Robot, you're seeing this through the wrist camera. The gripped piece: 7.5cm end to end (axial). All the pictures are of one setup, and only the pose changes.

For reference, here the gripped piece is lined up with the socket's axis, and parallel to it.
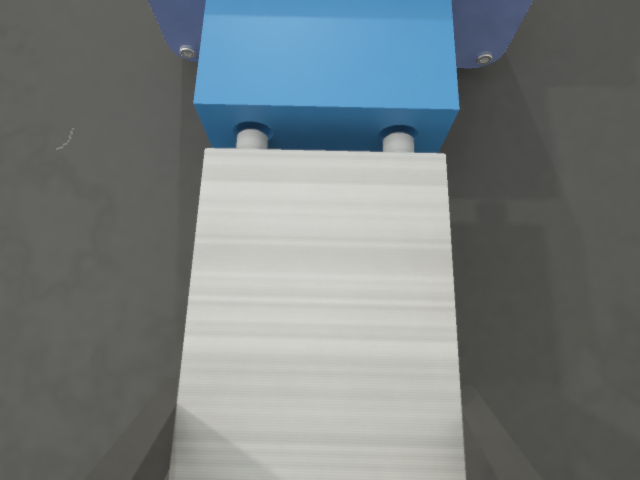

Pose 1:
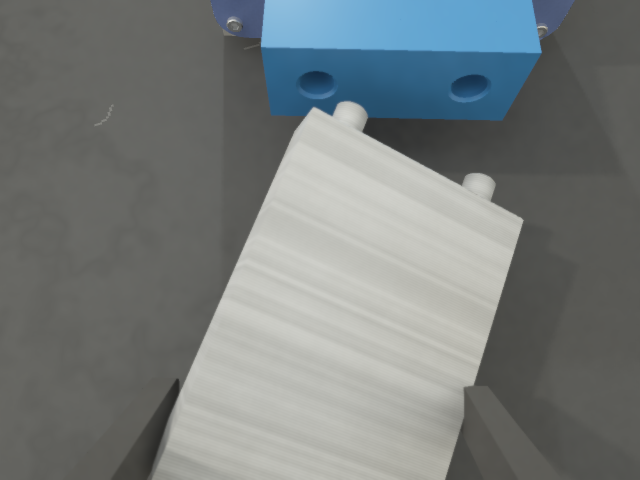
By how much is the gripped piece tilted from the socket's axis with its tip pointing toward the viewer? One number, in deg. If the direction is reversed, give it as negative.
4.1
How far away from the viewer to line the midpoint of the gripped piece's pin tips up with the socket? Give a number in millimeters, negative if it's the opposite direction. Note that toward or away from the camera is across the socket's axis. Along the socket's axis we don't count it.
-5.7
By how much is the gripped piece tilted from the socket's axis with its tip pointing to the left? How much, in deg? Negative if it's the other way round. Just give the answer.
-21.2
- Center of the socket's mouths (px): [393, 87]
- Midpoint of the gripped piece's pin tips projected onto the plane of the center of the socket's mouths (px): [416, 101]
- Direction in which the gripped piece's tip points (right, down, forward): [0.36, -0.91, 0.22]

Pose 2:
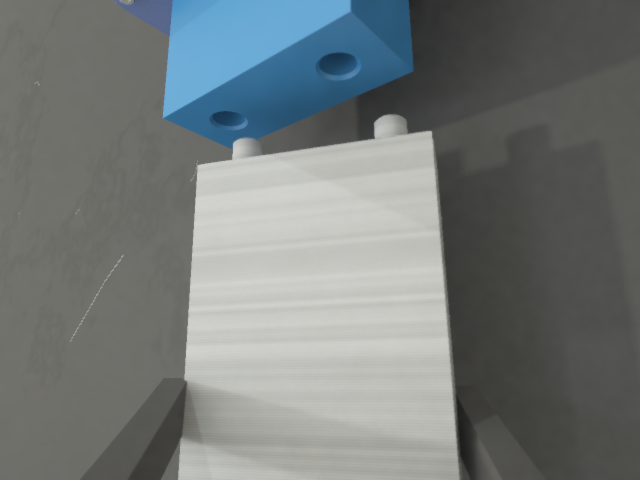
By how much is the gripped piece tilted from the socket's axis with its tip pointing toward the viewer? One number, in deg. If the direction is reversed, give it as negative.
0.0
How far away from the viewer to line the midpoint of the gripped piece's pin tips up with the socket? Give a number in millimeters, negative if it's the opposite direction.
-2.7
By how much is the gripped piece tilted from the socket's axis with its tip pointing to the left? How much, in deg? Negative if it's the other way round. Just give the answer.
0.0
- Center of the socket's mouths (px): [278, 96]
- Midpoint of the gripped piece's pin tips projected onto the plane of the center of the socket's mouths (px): [315, 103]
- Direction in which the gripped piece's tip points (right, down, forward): [-0.01, -0.96, 0.27]

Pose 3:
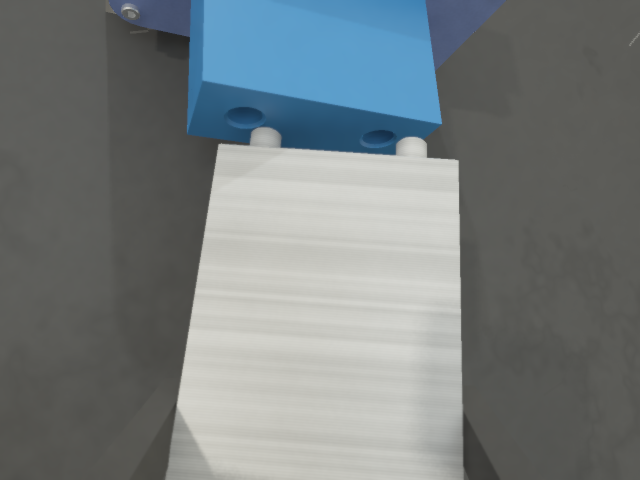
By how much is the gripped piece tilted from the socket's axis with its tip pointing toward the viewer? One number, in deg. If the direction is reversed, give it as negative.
-2.4
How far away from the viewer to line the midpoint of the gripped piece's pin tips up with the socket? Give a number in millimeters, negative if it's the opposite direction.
0.8
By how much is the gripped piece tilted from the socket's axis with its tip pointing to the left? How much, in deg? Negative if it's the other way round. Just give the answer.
-7.1
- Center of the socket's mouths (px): [315, 129]
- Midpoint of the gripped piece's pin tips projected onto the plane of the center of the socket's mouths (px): [338, 126]
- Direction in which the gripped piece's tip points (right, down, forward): [0.08, -0.95, 0.31]

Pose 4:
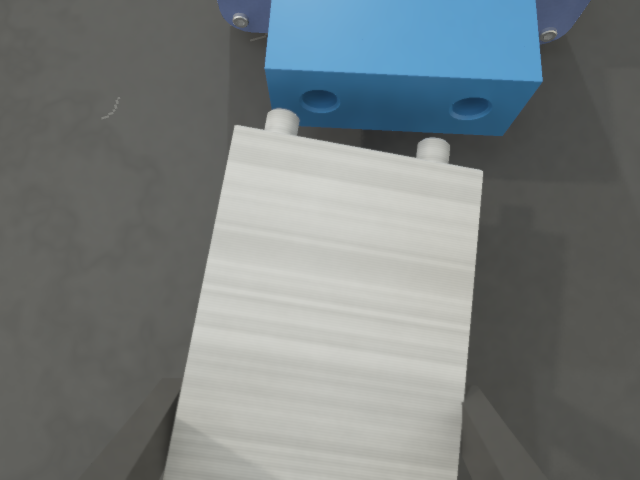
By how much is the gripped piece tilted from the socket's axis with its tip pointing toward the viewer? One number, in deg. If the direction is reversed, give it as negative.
3.9
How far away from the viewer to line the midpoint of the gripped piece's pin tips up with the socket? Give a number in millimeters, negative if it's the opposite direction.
1.1
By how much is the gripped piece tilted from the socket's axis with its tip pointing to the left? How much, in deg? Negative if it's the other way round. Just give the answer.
-5.9
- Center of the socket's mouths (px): [394, 105]
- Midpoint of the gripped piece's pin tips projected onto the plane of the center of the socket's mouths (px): [360, 102]
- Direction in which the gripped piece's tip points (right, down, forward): [0.15, -0.97, 0.21]

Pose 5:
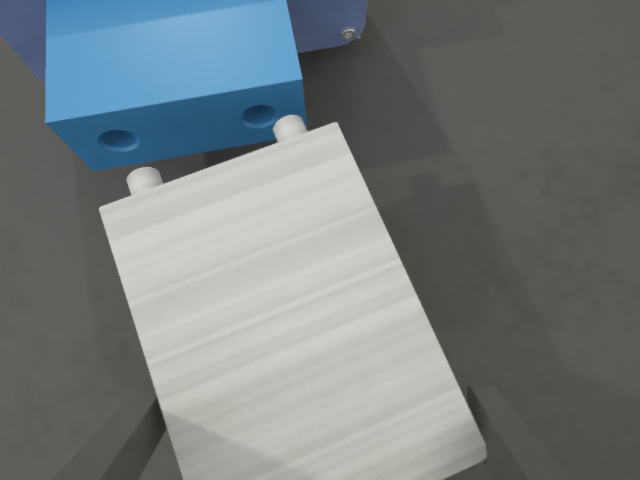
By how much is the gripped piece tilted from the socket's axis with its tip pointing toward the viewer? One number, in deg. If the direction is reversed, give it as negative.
3.2
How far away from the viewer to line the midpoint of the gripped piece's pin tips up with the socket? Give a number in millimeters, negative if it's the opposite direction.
6.0
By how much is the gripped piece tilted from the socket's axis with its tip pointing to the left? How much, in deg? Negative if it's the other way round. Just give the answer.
12.6
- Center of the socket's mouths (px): [189, 129]
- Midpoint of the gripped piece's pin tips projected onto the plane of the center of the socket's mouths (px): [211, 112]
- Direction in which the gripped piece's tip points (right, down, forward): [-0.38, -0.90, 0.23]

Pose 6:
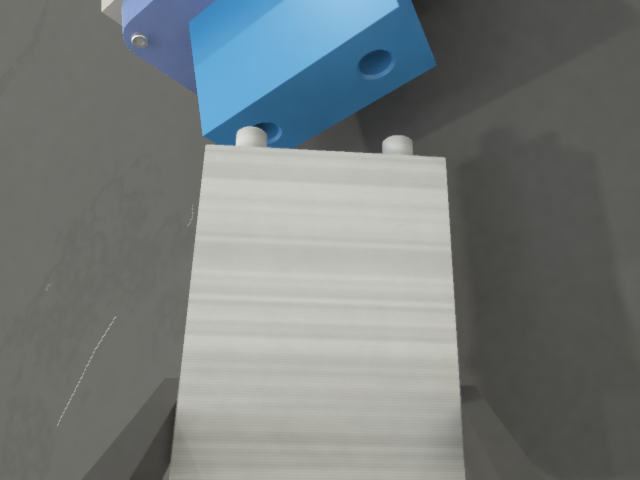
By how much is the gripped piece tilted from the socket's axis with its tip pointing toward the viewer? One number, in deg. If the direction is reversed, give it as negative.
4.5
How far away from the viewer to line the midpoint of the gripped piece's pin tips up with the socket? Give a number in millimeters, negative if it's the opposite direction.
2.4
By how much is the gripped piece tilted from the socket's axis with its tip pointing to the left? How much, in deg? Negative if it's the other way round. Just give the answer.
-13.6
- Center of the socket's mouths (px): [316, 101]
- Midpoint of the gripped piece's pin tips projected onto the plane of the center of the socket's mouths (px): [314, 95]
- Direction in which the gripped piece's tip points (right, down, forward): [0.02, -0.95, 0.31]

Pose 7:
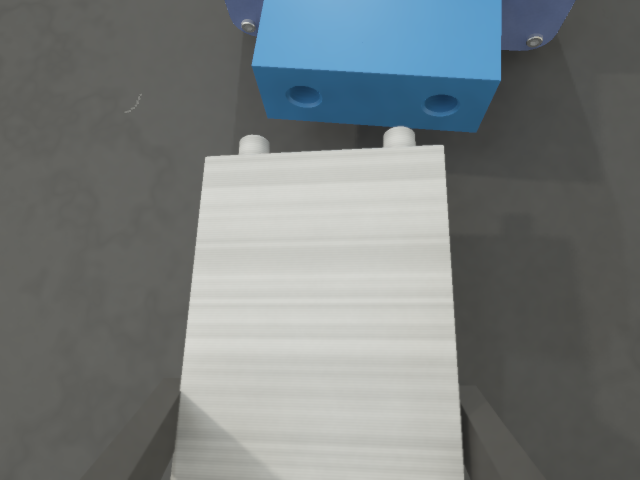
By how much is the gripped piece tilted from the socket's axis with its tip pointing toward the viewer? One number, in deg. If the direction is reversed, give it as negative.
-0.6
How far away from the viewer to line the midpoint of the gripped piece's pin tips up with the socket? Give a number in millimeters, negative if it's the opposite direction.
3.8
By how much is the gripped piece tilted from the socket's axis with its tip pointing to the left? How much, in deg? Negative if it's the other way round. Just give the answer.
5.3
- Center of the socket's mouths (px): [371, 101]
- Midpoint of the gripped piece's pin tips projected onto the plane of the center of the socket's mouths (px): [331, 87]
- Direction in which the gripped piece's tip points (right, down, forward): [0.02, -0.95, 0.31]
